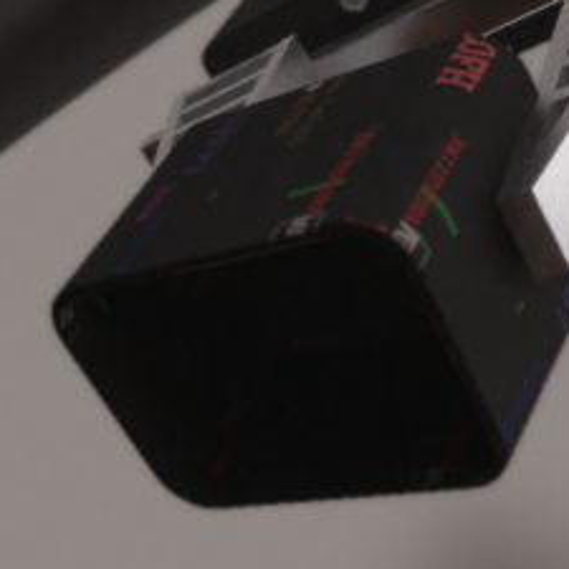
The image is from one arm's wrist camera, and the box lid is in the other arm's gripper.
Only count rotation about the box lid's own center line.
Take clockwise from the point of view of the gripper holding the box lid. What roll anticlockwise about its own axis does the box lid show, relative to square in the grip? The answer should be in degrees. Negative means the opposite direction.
+4

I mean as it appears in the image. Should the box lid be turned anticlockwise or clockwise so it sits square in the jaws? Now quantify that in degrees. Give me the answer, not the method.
4° anticlockwise

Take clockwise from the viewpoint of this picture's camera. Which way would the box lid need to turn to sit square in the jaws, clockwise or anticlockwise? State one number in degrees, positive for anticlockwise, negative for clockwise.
+4
